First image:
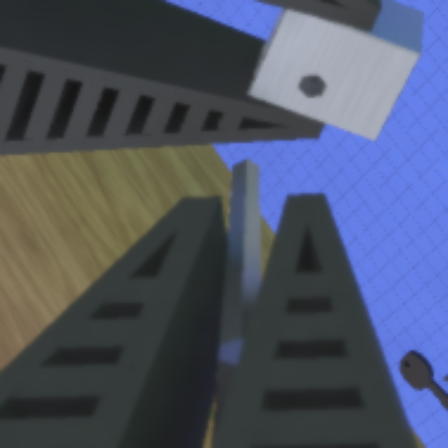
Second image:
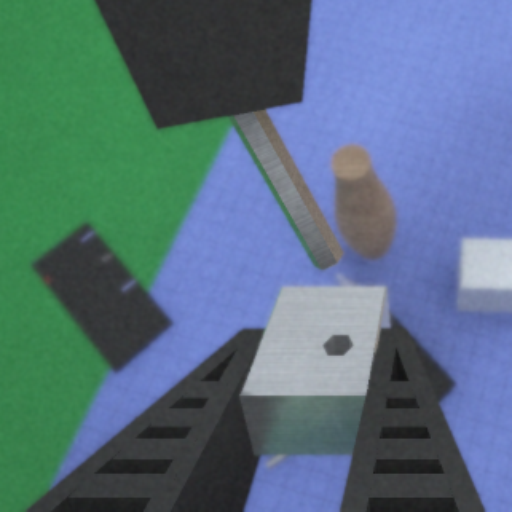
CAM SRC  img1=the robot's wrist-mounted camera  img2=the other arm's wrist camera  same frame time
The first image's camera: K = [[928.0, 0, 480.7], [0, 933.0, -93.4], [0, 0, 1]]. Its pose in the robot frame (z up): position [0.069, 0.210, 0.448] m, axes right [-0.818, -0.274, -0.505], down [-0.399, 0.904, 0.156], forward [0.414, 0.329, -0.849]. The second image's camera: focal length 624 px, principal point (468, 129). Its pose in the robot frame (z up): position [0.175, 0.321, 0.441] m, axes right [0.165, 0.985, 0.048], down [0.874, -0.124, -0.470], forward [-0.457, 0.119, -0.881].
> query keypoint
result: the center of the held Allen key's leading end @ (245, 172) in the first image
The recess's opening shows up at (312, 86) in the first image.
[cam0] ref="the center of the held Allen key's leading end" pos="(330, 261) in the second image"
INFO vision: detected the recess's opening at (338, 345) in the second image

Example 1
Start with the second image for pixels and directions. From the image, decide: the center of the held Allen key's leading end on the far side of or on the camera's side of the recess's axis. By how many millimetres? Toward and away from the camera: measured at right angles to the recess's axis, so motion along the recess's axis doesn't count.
Camera's side, 7 mm
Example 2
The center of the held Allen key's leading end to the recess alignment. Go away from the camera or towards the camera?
Away
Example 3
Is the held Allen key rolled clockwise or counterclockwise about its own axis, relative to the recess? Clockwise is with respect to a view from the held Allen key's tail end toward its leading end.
Counterclockwise
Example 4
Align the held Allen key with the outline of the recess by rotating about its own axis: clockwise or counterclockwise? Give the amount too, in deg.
Clockwise, 16 deg
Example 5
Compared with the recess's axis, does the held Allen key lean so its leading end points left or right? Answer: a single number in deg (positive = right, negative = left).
19
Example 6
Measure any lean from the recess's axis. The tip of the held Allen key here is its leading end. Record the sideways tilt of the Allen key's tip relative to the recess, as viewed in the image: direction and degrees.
Right, 19°
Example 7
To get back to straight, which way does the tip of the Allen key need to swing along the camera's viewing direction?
Away from the camera
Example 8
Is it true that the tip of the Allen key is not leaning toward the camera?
No
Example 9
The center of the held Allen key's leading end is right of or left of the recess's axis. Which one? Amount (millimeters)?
0 mm
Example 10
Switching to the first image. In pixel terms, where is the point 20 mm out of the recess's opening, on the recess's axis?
(295, 155)
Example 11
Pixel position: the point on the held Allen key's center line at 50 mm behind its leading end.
(239, 345)
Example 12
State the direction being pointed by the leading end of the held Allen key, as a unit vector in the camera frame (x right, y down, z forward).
[-0.23, -0.11, 0.97]
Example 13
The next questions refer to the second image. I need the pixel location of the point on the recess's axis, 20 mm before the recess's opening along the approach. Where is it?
(326, 257)
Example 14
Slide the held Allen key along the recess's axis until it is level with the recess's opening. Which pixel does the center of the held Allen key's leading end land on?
(345, 375)
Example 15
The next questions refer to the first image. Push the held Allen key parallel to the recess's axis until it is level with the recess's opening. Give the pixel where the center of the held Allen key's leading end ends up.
(273, 83)
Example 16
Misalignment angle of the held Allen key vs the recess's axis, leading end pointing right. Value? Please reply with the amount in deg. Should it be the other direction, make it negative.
-6
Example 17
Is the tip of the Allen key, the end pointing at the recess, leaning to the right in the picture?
No
